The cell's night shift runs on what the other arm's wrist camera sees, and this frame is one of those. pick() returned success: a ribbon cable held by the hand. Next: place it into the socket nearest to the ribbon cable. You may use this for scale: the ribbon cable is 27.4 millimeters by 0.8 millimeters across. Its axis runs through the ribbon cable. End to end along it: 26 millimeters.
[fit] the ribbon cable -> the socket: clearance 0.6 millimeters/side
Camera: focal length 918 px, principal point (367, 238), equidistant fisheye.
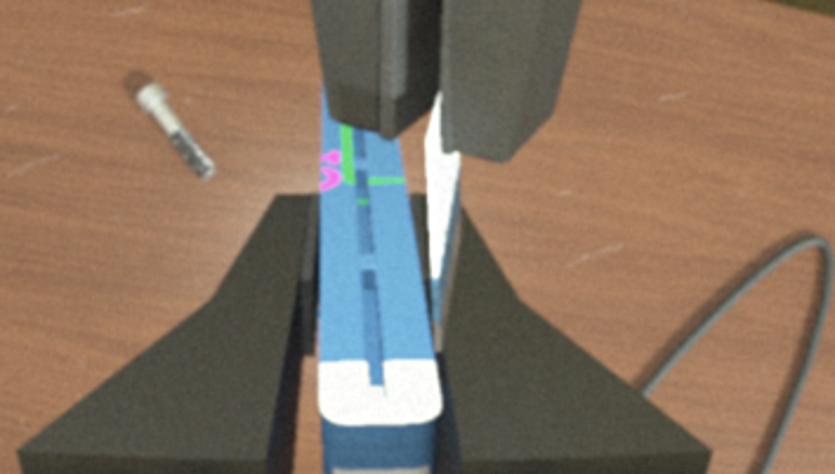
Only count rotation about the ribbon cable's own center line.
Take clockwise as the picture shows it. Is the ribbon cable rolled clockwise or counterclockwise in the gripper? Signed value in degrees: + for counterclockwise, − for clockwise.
20
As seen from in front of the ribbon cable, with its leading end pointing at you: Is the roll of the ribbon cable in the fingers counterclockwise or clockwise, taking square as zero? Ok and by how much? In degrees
Clockwise, 20°
